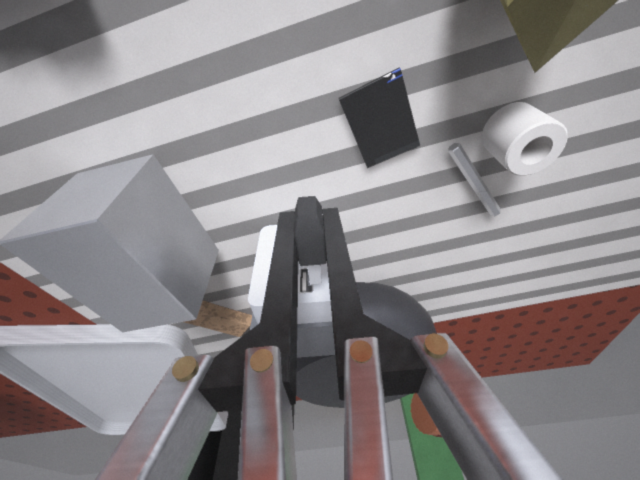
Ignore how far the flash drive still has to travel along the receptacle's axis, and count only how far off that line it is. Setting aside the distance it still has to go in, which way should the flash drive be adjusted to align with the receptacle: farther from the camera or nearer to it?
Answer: Farther
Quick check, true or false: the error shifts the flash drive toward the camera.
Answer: True
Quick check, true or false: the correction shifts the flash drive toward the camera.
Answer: False
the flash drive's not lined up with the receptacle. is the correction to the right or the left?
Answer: to the left
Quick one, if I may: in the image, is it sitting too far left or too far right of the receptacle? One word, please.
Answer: right
